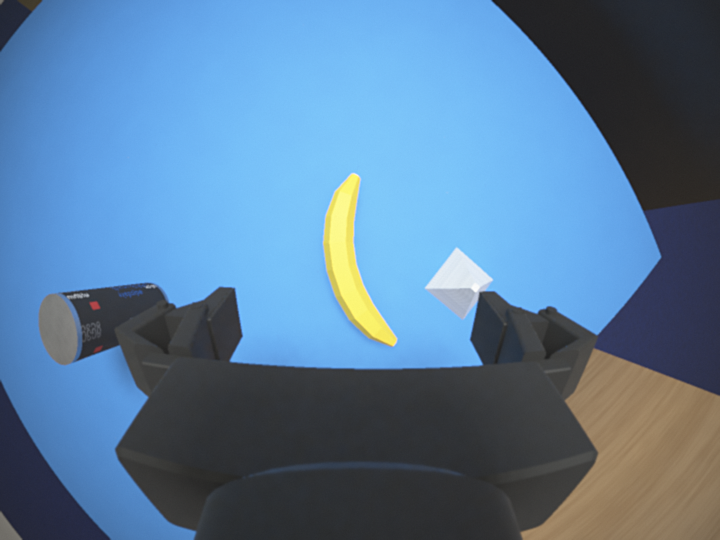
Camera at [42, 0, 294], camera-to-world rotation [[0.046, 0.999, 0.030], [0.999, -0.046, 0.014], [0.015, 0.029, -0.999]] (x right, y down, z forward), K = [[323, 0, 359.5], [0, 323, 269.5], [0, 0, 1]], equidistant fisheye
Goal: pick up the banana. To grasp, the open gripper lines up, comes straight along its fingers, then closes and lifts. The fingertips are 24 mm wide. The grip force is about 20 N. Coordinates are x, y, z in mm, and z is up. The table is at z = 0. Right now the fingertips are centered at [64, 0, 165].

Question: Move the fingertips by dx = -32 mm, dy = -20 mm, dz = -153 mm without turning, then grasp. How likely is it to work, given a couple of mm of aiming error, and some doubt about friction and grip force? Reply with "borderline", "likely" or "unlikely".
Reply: likely

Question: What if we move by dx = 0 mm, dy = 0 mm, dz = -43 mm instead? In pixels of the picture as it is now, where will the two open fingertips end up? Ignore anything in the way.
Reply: [266, 300] and [446, 303]

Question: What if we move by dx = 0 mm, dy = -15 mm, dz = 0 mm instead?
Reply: [208, 313] and [441, 319]

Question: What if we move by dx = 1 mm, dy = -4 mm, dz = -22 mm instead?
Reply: [247, 307] and [451, 311]

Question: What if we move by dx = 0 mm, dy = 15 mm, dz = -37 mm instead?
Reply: [290, 300] and [475, 302]

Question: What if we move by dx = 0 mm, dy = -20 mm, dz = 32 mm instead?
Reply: [158, 326] and [451, 337]

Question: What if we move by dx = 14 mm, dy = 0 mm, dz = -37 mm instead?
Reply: [265, 327] and [450, 329]

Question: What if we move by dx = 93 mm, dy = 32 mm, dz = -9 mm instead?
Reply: [331, 482] and [512, 468]

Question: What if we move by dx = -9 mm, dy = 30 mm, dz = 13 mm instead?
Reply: [300, 292] and [549, 293]
